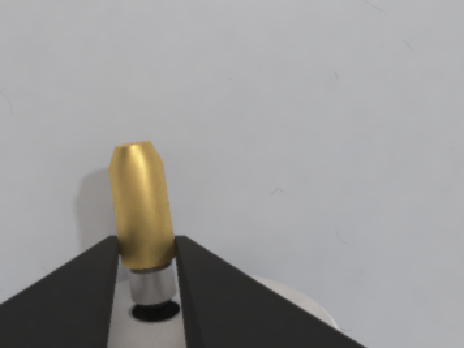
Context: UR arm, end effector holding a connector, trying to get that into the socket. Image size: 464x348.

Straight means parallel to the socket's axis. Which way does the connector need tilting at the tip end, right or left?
Left

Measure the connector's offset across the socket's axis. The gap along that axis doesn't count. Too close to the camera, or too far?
Too far.
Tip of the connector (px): (155, 300)
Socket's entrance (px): (155, 310)
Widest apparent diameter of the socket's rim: 49 px
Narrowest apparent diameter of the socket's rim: 22 px
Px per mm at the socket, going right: 3.2
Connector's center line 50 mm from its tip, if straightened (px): (143, 147)
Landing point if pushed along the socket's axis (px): (155, 302)
